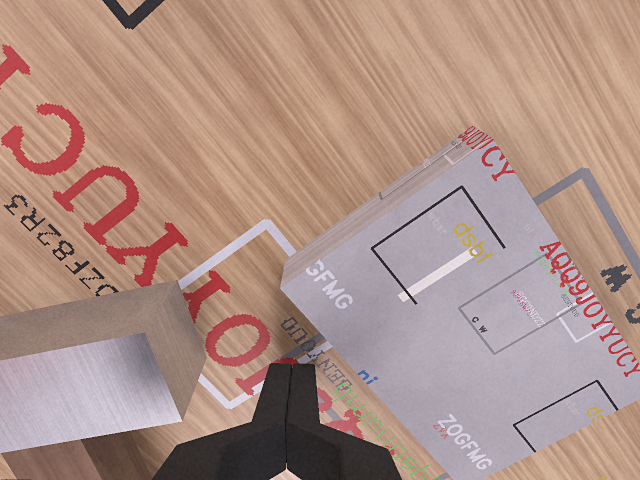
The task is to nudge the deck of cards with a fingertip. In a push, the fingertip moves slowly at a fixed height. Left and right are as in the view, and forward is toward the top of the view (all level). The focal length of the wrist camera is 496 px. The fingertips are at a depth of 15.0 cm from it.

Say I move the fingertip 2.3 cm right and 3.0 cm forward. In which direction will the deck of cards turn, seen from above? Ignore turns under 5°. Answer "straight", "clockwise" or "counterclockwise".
clockwise

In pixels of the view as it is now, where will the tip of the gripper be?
(371, 298)
